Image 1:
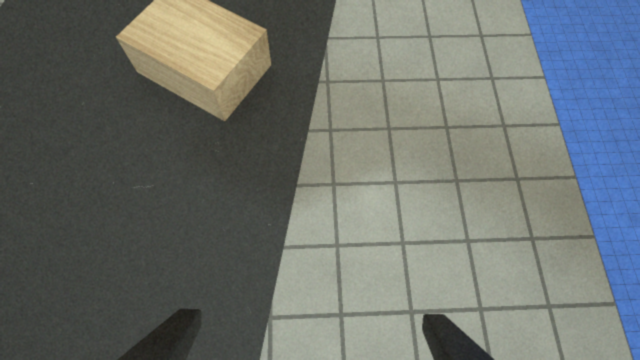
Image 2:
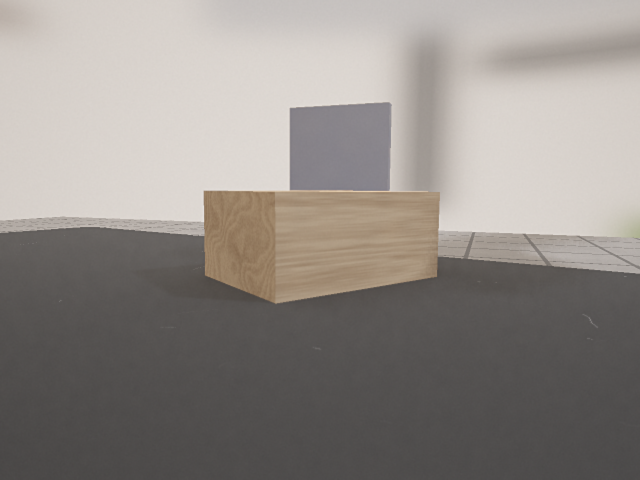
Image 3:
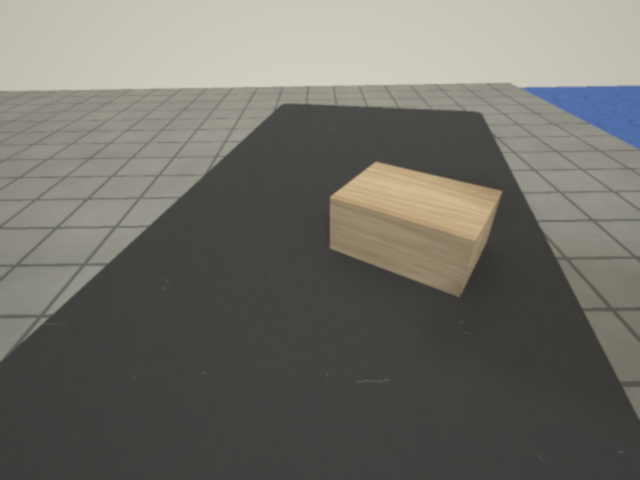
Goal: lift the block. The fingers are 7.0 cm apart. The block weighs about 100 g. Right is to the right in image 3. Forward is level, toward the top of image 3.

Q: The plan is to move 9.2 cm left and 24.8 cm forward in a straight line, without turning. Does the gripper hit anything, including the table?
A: No
